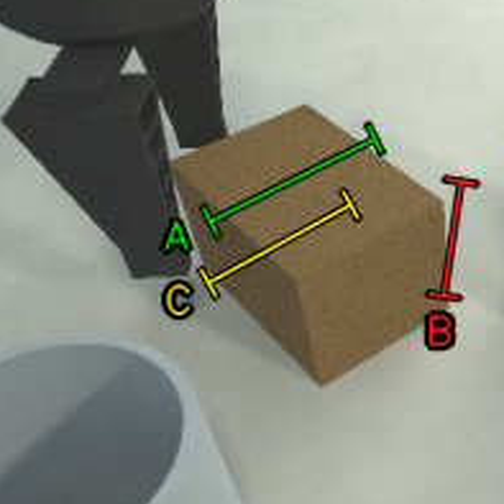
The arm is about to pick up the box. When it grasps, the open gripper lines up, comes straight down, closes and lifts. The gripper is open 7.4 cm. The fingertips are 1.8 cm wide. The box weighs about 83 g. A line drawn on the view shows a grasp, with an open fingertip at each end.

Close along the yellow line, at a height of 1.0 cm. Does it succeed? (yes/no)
yes
